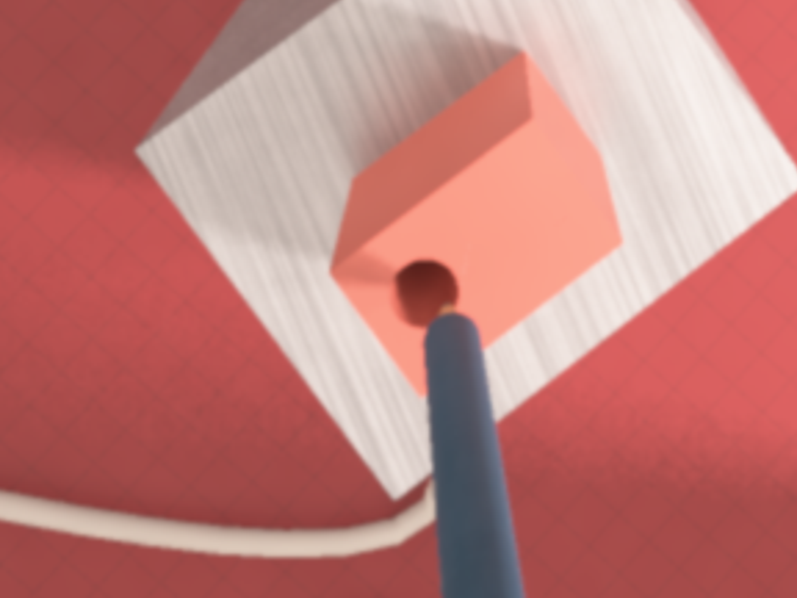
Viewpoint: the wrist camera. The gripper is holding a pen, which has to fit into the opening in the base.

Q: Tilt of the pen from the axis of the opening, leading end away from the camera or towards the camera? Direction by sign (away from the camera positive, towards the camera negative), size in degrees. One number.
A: 2
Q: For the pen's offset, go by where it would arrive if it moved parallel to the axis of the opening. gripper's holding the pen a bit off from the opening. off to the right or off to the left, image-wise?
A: to the right
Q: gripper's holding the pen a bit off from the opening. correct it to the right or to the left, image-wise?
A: to the left
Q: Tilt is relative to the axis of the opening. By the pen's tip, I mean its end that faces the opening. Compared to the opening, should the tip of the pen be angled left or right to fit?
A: Right.
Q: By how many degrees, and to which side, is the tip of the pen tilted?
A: 5° to the left
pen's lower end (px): [447, 305]
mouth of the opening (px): [424, 293]
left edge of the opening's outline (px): [389, 292]
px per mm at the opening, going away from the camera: 5.5
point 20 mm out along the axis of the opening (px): [418, 356]
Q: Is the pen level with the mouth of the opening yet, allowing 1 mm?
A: no
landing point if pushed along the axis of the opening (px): [448, 293]
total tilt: 5°
